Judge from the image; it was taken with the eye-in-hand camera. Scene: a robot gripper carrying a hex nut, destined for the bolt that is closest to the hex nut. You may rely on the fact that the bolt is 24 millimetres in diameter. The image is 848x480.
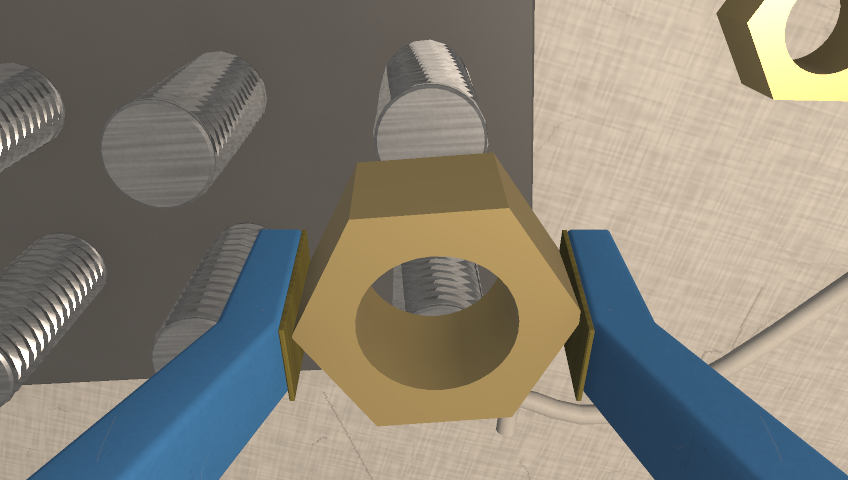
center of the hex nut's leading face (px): (432, 258)
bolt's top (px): (430, 142)
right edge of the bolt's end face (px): (484, 138)
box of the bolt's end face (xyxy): [377, 88, 484, 192]
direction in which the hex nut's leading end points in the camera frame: [-0.02, -0.49, 0.87]
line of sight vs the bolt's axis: 16°
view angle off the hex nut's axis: 31°
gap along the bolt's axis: 26.1 mm
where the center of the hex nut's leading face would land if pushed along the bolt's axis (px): (429, 204)
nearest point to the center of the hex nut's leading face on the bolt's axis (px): (434, 186)
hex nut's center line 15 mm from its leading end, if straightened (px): (435, 299)
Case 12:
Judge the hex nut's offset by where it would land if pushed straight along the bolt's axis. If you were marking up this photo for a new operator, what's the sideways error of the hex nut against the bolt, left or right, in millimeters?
Left, 1.2 mm
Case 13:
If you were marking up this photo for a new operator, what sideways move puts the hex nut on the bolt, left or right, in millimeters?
Right, 1.2 mm
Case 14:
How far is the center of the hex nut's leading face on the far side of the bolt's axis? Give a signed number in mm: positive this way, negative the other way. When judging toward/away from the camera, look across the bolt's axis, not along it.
+13.3
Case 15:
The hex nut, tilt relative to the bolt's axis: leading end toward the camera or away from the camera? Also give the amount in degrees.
5° toward
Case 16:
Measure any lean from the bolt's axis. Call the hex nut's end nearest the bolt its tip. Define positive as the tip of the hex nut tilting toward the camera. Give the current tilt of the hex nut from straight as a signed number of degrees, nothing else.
5
